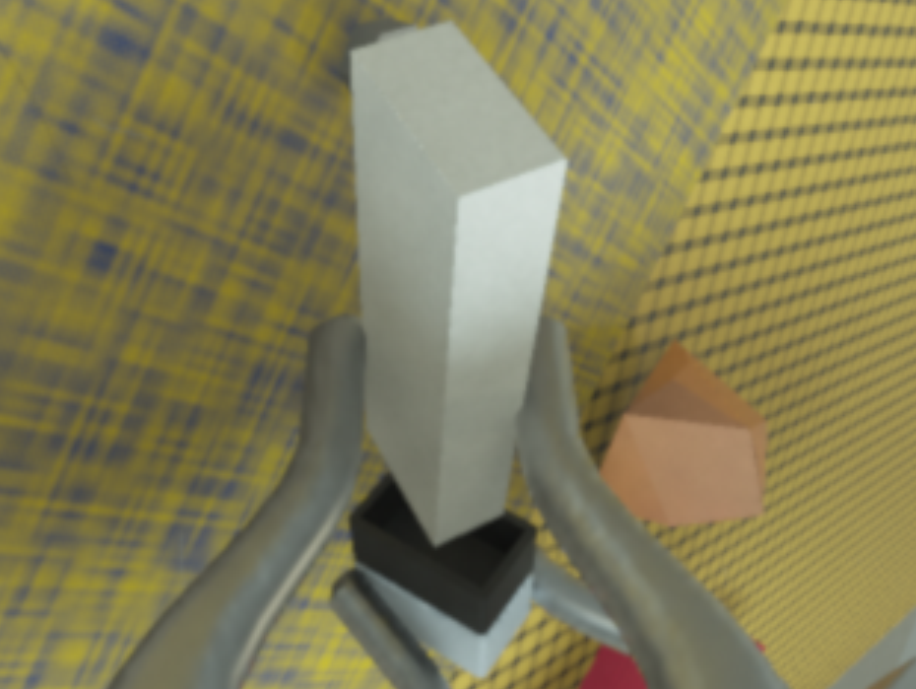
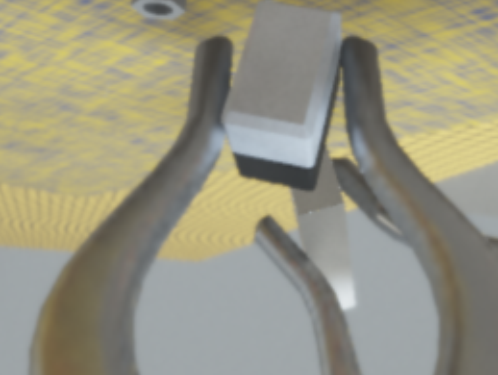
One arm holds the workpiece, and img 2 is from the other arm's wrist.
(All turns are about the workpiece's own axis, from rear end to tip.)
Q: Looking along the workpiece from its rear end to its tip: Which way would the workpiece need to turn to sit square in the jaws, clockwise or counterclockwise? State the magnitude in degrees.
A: 27 deg clockwise

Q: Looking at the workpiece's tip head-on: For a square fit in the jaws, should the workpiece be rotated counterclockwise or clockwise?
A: counterclockwise

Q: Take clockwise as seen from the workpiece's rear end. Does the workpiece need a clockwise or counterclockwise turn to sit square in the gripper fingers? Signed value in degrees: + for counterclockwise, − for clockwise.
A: -27

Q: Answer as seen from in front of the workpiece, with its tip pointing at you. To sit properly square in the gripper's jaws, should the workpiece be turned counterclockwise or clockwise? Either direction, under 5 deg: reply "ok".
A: counterclockwise

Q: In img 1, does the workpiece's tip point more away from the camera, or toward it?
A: away
